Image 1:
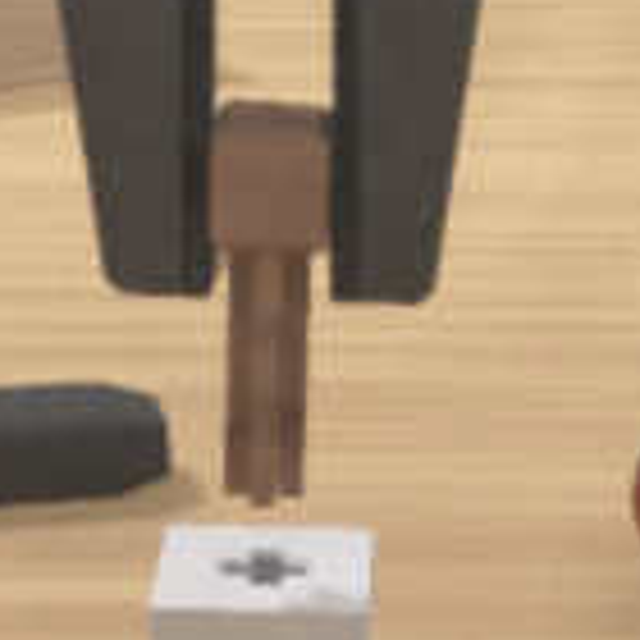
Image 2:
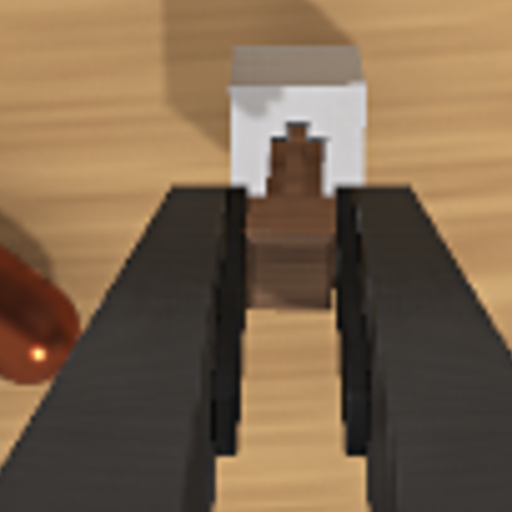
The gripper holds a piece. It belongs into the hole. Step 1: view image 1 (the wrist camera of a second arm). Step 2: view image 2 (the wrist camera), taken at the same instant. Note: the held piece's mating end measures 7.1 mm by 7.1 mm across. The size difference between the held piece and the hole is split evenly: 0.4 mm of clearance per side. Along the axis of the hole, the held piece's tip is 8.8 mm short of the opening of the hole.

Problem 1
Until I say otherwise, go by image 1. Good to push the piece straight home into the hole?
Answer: Not yet. Swing the piece's back end 2 degrees left, pivoting on its tip. Move the piece 3.5 mm away from the camera. Then push it straight in.
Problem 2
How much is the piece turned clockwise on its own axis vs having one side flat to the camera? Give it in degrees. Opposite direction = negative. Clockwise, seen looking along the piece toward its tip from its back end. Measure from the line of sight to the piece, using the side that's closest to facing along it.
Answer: 3
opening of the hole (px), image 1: (264, 567)
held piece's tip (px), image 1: (263, 492)
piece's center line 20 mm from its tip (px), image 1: (269, 279)
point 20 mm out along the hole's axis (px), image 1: (262, 361)
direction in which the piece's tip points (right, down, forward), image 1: [-0.08, 0.90, 0.44]
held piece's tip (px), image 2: (297, 150)
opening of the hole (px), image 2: (297, 148)
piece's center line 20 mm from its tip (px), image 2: (293, 216)
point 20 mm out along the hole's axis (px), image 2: (299, 209)
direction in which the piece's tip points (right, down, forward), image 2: [0.03, -0.29, 0.96]
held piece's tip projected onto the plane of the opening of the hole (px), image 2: (296, 126)
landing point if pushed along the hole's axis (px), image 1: (264, 582)
